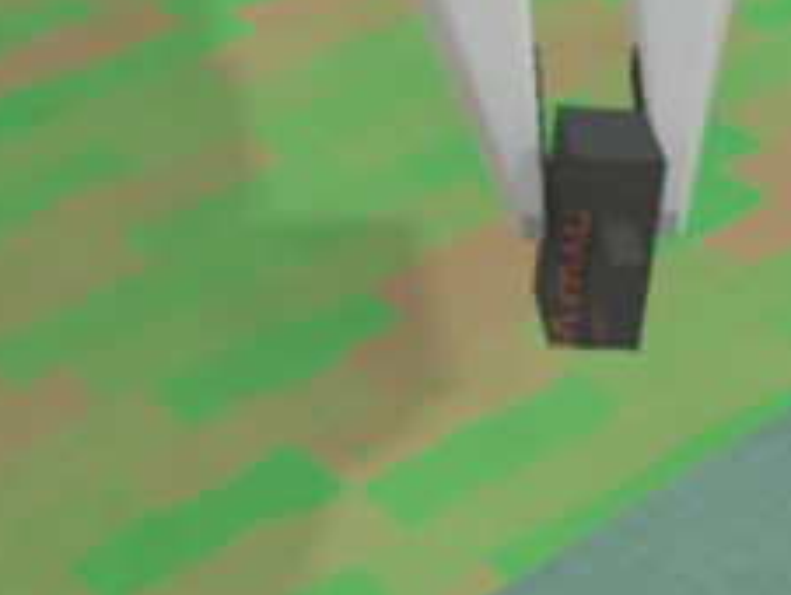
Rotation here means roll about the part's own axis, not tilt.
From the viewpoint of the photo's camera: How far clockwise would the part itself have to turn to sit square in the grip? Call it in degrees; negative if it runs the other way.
-7
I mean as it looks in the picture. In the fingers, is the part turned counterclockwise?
No
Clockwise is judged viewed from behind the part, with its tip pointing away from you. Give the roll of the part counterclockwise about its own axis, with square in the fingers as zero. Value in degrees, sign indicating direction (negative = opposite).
7
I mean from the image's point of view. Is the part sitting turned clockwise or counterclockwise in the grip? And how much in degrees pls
Clockwise, 7°
